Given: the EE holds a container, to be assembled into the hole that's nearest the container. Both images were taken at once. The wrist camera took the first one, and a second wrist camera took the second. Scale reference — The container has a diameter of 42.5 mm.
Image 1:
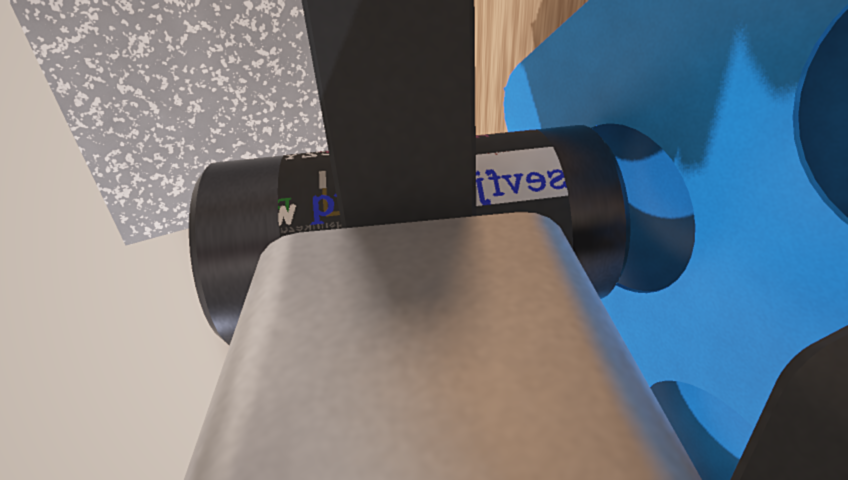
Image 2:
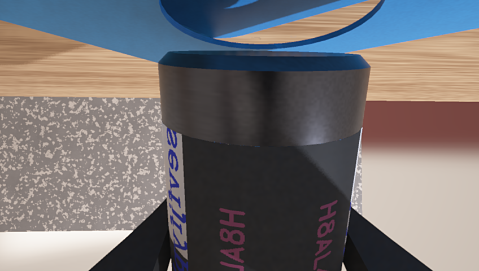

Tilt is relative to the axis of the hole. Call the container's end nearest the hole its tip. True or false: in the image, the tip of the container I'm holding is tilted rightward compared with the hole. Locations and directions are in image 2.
True

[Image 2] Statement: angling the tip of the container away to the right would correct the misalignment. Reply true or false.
false

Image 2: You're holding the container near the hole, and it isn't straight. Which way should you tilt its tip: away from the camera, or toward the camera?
away

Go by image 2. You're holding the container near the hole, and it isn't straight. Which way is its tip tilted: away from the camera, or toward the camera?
toward

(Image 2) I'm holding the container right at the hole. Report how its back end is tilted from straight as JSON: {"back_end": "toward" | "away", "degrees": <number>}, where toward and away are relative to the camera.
{"back_end": "away", "degrees": 19}

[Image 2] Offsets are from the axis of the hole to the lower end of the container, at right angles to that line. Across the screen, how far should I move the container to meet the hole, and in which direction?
1.4 mm to the right

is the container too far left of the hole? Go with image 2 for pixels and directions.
yes

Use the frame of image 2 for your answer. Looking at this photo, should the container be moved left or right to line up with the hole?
It should be moved right.

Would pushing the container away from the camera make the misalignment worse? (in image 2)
Yes
